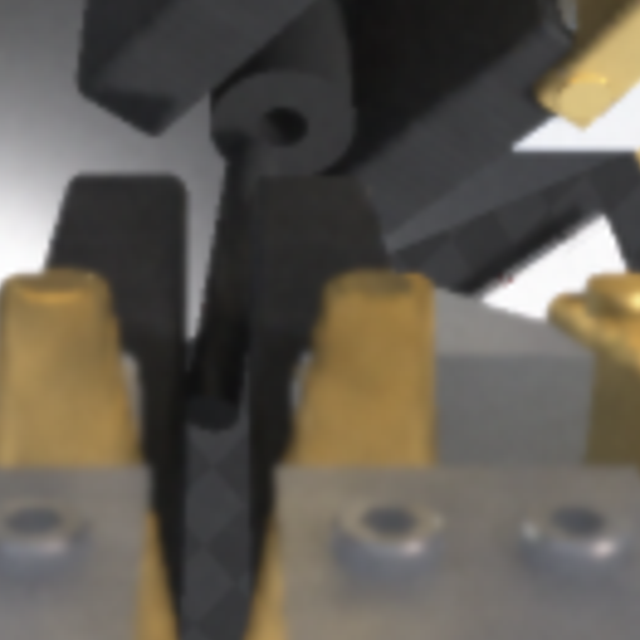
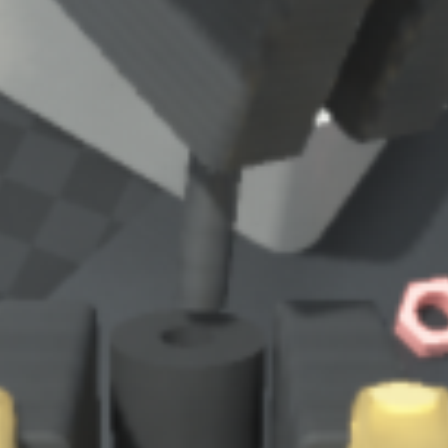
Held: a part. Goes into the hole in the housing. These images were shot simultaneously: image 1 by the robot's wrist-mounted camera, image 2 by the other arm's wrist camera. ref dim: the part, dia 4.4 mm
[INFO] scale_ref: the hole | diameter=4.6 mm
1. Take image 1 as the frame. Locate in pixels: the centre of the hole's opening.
(282, 127)
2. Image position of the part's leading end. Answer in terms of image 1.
(252, 155)
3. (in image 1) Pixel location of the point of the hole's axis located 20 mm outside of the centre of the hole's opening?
(287, 293)
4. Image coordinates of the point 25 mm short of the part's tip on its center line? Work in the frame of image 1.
(217, 370)
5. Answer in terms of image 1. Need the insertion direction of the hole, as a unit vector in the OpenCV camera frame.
[-0.02, -0.78, 0.63]
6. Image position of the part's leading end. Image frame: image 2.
(200, 303)
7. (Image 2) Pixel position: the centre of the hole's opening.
(188, 336)
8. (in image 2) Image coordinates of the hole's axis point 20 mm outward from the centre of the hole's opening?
(190, 92)
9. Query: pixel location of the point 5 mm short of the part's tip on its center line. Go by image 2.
(206, 245)
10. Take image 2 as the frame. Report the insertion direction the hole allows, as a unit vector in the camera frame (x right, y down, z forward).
[-0.01, 0.89, 0.45]
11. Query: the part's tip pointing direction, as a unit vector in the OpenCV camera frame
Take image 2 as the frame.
[-0.10, 0.92, 0.37]
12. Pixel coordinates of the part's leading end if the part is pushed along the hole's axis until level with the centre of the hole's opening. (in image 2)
(199, 324)
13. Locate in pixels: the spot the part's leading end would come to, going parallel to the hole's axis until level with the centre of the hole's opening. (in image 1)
(252, 141)
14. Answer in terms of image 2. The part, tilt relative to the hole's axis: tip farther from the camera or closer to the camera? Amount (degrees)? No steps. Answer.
Closer, 5°
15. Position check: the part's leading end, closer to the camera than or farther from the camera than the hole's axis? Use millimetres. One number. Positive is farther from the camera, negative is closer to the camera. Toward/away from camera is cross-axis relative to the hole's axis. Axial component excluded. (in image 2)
2.9
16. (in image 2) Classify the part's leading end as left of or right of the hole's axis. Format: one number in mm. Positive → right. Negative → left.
0.9
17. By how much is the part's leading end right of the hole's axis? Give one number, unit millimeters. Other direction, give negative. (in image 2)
0.9
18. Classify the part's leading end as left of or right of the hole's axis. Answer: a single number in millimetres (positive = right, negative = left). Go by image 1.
-2.7
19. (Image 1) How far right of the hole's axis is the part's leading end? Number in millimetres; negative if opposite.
-2.7
